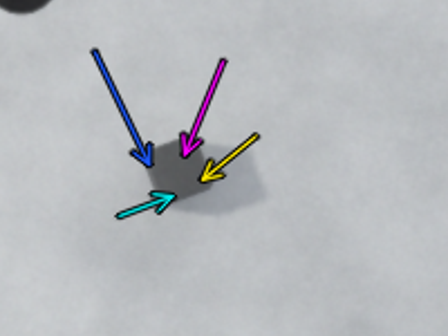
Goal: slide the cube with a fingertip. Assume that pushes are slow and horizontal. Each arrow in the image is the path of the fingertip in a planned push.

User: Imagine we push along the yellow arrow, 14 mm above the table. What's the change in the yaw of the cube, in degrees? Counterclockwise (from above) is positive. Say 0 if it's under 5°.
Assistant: -37
